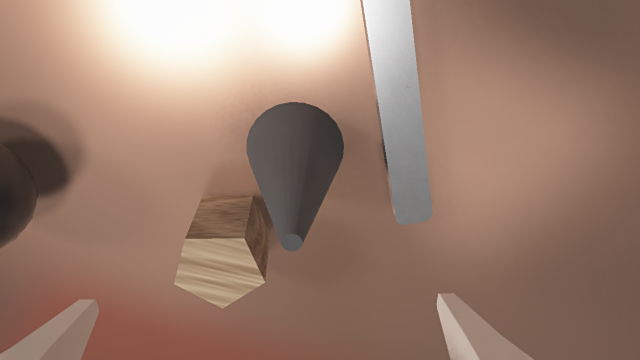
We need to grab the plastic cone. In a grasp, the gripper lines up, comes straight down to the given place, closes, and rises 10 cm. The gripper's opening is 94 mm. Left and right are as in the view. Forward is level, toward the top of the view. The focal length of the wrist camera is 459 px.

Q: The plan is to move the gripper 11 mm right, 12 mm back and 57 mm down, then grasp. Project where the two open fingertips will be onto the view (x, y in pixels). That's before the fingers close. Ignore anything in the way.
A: [188, 228] and [422, 225]

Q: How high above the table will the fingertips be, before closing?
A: 62 mm

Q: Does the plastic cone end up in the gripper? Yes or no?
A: No

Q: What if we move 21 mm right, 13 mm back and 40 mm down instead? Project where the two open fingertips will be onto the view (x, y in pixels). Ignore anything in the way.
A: [207, 255] and [461, 252]

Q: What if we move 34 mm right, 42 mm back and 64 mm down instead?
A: [253, 275] and [463, 272]
